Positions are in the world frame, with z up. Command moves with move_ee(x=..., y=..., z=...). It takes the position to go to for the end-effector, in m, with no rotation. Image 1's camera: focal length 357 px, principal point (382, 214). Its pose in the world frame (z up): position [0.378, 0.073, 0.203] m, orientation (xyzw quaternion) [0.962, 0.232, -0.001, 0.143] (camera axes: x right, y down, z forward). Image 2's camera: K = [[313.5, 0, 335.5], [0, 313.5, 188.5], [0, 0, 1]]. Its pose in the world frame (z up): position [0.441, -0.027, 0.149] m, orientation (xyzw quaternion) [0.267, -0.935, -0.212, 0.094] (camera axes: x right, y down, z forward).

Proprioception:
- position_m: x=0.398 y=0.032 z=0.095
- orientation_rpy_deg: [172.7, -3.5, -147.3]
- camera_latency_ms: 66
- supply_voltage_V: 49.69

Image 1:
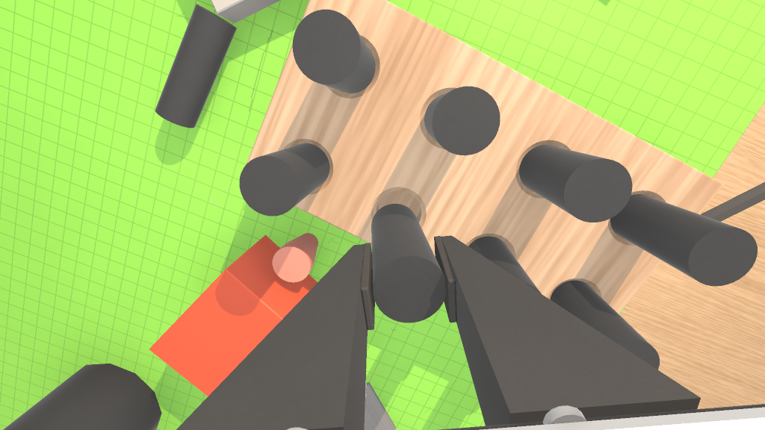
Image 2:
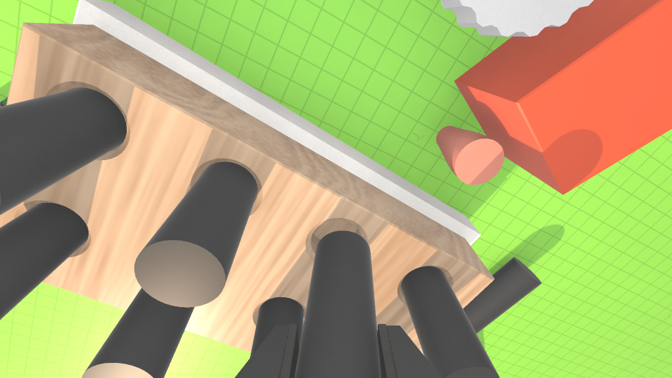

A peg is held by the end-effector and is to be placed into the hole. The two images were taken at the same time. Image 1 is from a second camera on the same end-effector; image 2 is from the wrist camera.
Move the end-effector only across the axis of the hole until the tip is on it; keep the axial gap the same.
move_ee(x=0.398, y=0.035, z=0.095)
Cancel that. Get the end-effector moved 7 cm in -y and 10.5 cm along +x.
move_ee(x=0.503, y=-0.038, z=0.095)
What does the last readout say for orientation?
[172.7, -3.5, -147.3]
